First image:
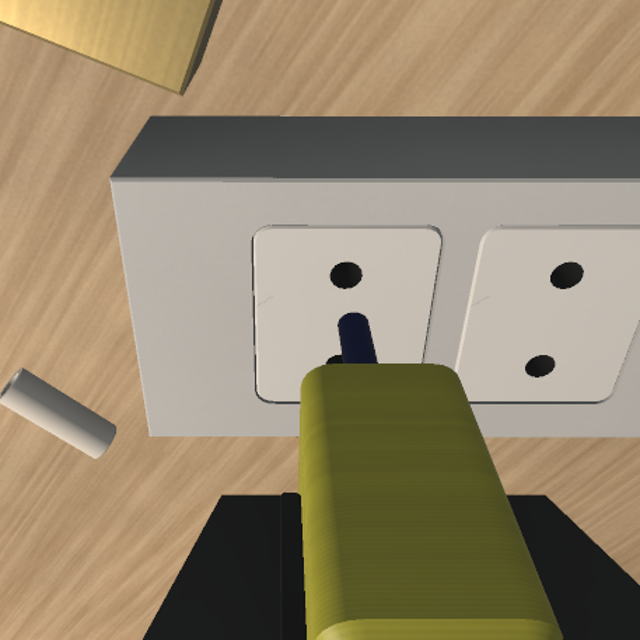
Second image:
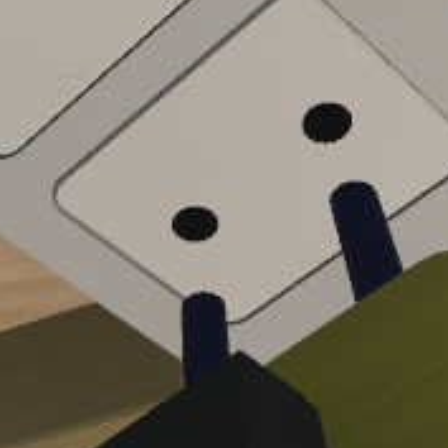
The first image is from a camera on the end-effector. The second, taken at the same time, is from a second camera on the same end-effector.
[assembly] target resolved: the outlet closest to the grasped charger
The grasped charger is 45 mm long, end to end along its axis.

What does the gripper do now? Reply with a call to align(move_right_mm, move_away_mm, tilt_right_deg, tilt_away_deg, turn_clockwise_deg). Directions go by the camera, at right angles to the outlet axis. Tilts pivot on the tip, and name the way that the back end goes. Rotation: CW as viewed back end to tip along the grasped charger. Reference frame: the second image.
align(-0.3, -0.1, 0, 0, 0)
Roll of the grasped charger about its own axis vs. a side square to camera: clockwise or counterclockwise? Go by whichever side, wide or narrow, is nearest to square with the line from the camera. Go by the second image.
Counterclockwise
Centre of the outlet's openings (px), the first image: (342, 322)
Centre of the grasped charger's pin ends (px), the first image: (348, 372)
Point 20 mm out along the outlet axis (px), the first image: (357, 417)
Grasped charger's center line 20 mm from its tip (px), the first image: (368, 495)
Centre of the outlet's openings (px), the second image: (258, 175)
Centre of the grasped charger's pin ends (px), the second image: (274, 252)
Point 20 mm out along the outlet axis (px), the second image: (282, 322)
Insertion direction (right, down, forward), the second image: [0.00, -0.47, 0.88]
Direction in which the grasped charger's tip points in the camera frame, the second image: [0.00, -0.47, 0.88]
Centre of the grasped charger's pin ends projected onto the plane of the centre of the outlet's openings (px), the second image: (262, 175)
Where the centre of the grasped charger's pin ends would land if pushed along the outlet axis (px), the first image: (340, 324)
